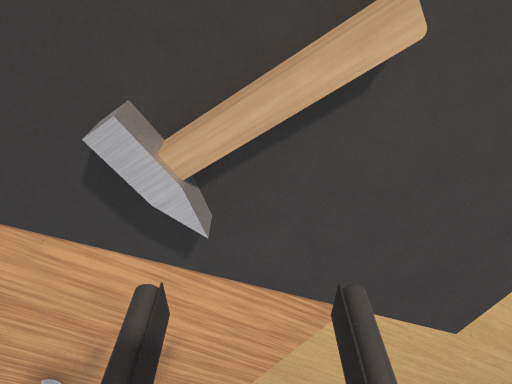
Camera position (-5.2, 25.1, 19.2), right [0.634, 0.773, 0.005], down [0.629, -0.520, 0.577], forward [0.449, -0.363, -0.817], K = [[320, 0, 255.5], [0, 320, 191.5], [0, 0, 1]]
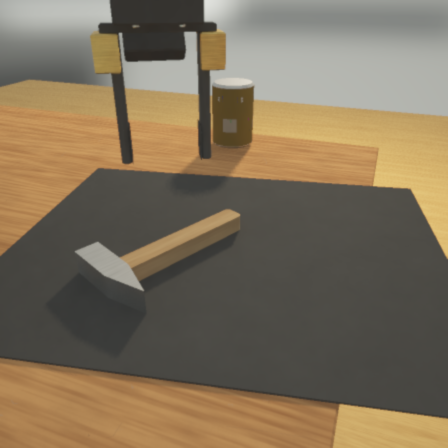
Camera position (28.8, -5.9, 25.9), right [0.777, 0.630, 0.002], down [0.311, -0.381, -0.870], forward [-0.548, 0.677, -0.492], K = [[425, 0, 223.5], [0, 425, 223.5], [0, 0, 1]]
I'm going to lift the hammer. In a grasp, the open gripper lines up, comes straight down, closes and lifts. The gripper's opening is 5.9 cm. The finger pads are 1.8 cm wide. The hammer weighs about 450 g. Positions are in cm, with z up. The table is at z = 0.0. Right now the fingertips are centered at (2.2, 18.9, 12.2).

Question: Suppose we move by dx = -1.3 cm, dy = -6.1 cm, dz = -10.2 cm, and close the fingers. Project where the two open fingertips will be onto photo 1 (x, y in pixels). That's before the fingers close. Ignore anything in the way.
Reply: (123, 195) and (212, 196)

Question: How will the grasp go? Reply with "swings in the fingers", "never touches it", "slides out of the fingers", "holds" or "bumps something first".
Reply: holds

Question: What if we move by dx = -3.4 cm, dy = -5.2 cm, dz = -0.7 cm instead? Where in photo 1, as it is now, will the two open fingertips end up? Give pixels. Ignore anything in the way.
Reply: (12, 295) and (167, 296)

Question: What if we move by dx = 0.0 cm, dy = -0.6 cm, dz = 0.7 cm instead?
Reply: (150, 323) and (322, 323)

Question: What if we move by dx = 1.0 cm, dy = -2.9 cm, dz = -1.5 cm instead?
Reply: (147, 307) and (282, 307)

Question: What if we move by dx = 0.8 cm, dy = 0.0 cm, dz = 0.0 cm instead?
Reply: (183, 309) and (345, 310)

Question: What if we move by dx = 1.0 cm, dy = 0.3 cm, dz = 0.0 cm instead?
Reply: (192, 308) and (355, 309)
